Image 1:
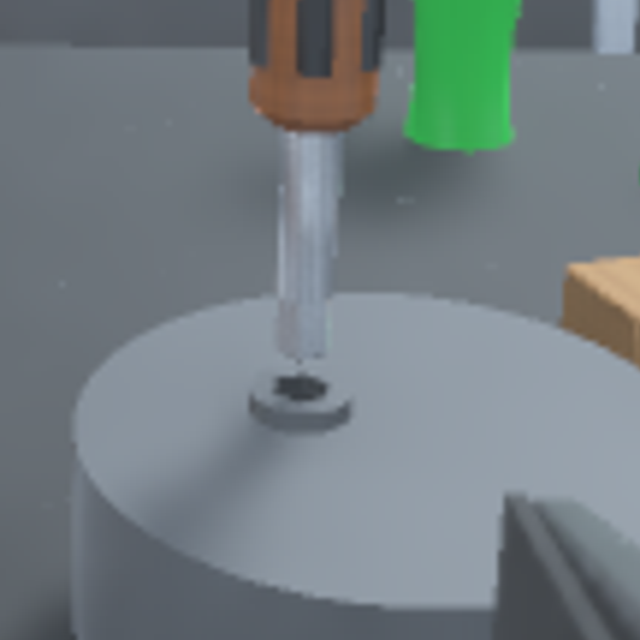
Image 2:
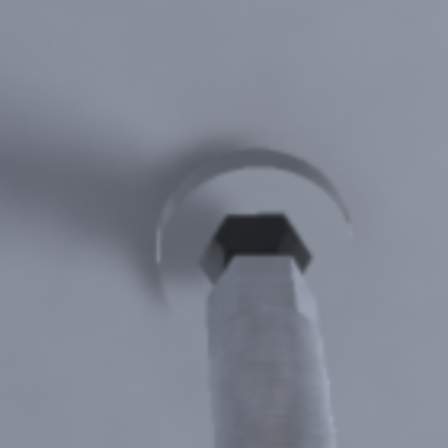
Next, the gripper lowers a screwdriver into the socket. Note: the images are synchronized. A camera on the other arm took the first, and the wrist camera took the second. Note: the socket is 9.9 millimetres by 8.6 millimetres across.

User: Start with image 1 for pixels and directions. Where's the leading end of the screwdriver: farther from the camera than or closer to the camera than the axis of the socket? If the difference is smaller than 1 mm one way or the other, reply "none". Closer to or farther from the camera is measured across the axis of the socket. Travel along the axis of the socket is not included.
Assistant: none
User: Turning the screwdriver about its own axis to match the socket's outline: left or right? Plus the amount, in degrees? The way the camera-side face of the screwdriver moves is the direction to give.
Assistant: Right, 3°
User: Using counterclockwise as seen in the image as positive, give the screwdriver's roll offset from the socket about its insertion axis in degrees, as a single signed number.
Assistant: -3
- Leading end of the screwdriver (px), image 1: (302, 349)
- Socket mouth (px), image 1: (301, 387)
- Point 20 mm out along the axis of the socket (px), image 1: (305, 272)
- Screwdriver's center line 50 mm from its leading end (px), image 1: (315, 46)
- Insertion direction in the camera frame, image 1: [-0.01, 0.95, 0.30]
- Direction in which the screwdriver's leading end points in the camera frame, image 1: [-0.01, 0.95, 0.31]
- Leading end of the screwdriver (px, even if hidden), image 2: (260, 296)
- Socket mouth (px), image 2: (255, 260)
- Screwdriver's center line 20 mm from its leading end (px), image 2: (271, 419)
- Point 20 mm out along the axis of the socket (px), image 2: (267, 374)
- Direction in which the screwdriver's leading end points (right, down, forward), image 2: [0.01, -0.64, 0.77]
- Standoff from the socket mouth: 6.7 mm
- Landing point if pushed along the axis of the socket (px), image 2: (256, 260)
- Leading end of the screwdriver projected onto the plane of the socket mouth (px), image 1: (301, 387)
